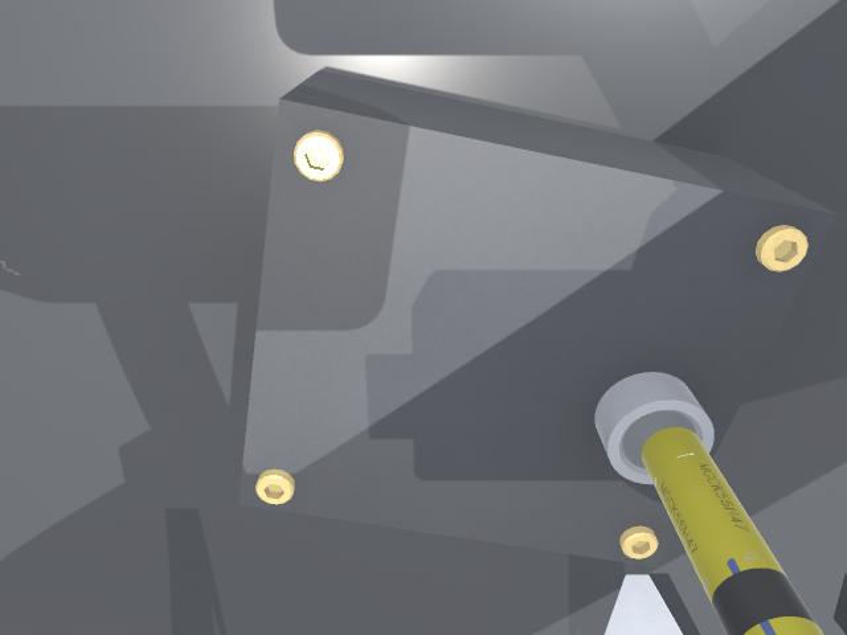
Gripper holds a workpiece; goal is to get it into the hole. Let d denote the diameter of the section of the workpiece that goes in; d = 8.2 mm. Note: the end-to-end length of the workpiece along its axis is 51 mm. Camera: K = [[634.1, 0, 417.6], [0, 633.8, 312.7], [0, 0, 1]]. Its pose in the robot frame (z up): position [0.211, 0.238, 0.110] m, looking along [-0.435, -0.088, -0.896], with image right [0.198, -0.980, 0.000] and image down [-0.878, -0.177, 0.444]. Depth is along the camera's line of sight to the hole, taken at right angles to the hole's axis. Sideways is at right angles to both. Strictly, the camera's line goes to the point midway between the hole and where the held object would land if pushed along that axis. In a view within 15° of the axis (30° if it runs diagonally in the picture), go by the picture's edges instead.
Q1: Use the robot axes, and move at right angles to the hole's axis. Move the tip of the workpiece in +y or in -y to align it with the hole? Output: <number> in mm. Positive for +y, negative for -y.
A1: 1.8
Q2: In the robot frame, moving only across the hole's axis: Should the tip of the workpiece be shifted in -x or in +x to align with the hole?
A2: +x
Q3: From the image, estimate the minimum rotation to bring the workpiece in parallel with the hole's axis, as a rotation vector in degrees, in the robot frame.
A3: [0, 0, 0]
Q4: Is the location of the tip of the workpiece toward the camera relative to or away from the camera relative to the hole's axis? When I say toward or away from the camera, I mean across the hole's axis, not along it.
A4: Away
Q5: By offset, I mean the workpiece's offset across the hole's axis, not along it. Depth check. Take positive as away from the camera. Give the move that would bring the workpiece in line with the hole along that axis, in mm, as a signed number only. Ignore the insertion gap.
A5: -1.8
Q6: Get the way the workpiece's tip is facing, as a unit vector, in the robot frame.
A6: [0.00, 0.00, -1.00]
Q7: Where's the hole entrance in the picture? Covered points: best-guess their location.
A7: [660, 443]
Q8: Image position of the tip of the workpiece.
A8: [671, 451]
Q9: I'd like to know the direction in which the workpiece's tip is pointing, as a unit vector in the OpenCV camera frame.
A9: [0.00, -0.44, 0.90]
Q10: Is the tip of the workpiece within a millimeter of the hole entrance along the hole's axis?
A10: Yes
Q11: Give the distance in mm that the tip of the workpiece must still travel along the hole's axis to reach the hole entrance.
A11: 0.2 mm
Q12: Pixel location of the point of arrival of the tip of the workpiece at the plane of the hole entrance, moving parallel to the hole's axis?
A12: [670, 450]
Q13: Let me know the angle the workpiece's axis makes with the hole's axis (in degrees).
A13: 0 degrees
